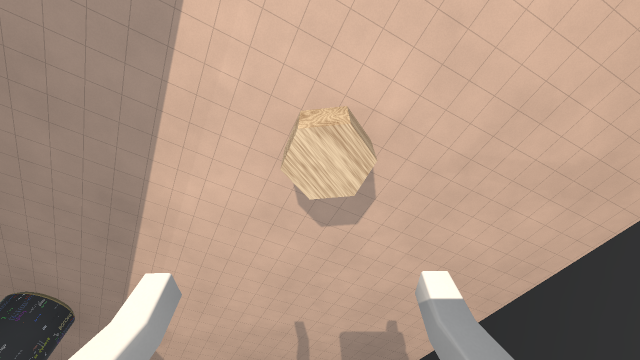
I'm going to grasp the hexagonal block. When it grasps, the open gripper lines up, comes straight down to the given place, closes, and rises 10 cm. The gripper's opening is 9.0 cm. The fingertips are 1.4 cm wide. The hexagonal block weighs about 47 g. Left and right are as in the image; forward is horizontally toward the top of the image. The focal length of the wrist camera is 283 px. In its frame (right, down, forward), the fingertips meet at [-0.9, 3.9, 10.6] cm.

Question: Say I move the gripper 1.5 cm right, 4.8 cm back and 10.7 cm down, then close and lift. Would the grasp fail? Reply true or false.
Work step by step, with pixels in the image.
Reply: Open fingertips: [271, 200] and [386, 199]
Their height above the table: 1.7 cm
Way in: clear.
Between the pads: nothing. They close 0.4 cm to the side of it.
Answer: true

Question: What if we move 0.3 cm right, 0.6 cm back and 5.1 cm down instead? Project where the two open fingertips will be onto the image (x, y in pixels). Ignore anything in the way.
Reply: [225, 207] and [394, 206]

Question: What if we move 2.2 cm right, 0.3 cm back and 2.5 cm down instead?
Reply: [249, 239] and [449, 237]

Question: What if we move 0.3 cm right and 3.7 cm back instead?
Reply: [207, 334] and [407, 333]

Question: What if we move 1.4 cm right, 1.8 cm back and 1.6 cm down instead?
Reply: [234, 277] and [431, 275]
